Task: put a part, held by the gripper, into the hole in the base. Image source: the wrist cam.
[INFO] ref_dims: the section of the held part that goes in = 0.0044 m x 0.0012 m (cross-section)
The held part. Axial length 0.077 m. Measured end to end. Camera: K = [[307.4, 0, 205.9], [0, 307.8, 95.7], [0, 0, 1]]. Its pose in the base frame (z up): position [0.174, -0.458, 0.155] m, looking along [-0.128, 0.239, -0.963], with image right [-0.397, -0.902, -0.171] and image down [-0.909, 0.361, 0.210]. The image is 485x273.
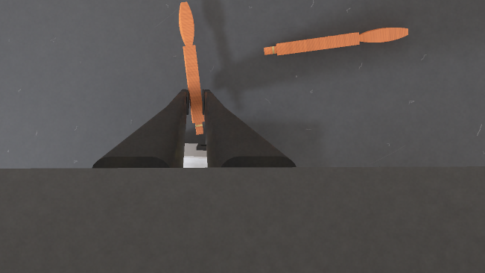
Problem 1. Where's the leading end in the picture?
(199, 134)
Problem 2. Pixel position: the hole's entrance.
(204, 145)
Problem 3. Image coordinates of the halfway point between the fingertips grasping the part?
(195, 97)
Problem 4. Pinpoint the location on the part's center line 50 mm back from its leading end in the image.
(189, 50)
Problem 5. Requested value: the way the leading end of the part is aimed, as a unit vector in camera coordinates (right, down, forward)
[0.12, 0.99, 0.08]
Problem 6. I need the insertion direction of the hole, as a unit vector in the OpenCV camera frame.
[0.03, 0.98, 0.21]
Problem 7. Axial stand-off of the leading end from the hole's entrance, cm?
0.8 cm
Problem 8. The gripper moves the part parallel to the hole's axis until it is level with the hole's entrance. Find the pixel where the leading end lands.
(200, 146)
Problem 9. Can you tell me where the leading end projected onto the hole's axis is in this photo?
(203, 132)
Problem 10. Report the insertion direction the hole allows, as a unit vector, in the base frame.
[-0.93, 0.38, 0.00]
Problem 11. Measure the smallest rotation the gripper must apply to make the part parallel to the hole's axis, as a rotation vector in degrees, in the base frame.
[-2, -6, -6]
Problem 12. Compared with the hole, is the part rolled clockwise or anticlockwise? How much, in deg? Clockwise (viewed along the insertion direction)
Can't tell exactly from this view: probably between 29 deg clockwise and 35 deg anticlockwise. I'd look again from closer, or from another side.
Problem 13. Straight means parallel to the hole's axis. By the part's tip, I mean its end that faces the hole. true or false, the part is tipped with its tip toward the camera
true
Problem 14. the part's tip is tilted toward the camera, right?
yes
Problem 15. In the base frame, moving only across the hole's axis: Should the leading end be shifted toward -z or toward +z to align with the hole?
-z
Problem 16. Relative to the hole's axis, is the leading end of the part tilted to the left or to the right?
Right
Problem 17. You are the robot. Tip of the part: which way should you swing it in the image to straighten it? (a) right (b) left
b
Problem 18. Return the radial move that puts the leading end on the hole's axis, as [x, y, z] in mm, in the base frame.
[-0.7, -1.8, -2.5]
